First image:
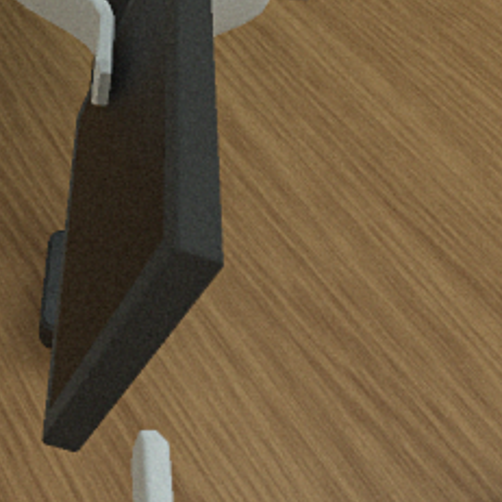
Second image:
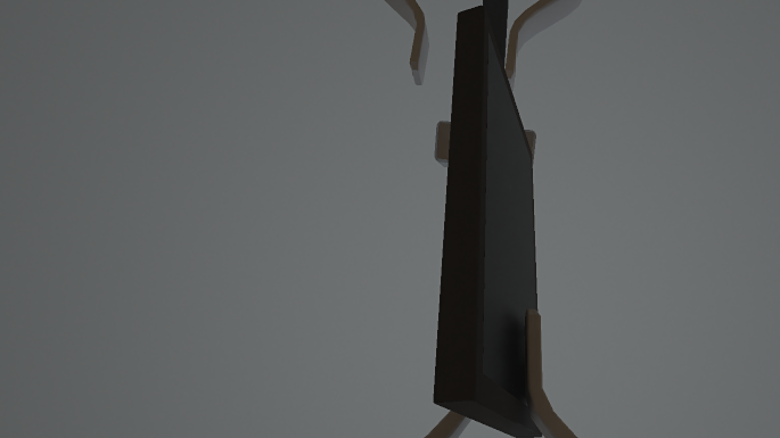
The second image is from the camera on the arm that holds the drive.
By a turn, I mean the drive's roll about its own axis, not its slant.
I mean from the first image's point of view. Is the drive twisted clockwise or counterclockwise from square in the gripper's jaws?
Clockwise
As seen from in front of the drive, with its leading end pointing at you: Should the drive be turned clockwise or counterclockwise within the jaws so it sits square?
Counterclockwise
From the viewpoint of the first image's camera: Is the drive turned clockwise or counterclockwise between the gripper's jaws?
Clockwise
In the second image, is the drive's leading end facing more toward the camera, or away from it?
Away
